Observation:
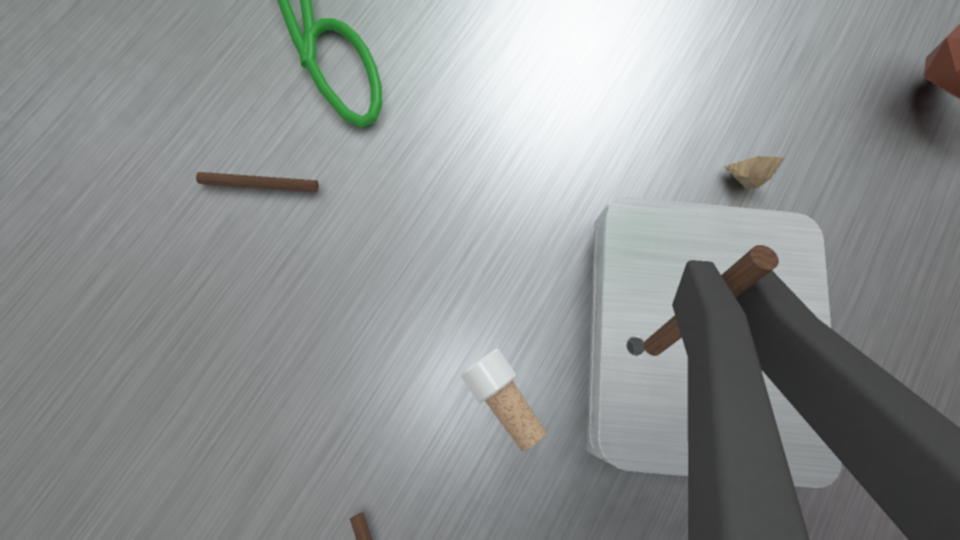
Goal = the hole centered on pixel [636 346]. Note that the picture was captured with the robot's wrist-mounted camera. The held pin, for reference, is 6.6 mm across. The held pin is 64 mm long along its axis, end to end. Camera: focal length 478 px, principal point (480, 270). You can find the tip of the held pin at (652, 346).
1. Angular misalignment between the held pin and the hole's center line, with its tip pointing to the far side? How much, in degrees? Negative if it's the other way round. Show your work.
Tip at (652, 346)
50 mm back along its center line: (730, 284)
If it were straight, that would be at (728, 331)
The difference has a component of 21.2 px to the far side
At about 3.81 px/mm, that's 21.2 / 3.81 = 5.6 mm
Its back end leans asin(5.6 / 50) = 6° that way, so its tip points to the near side
Answer: -6
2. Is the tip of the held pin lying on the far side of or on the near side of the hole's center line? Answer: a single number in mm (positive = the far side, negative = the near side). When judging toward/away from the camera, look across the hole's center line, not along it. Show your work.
Tip at (652, 346), hole at (636, 346)
Gap along the axis ≈ 52.1 mm
Pushed straight in, it lands at (610, 355)
Its miss has a component of 27.9 px to the near side
Scale that way ≈ 2.14 px/mm
Offset = 27.9 / 2.14 = 13.0 mm
Answer: -13.0
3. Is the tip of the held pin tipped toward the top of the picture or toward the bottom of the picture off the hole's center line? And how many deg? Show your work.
Tip at (652, 346)
50 mm back along its center line: (730, 284)
If it were straight, that would be at (728, 331)
The difference has a component of 46.6 px toward the top of the picture
At about 4.04 px/mm, that's 46.6 / 4.04 = 11.5 mm
Its back end leans asin(11.5 / 50) = 13° that way, so its tip points toward the bottom of the picture
Answer: 13° down
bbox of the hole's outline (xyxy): [627, 336, 645, 355]
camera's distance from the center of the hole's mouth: 23.3 cm
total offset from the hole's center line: 13.1 mm
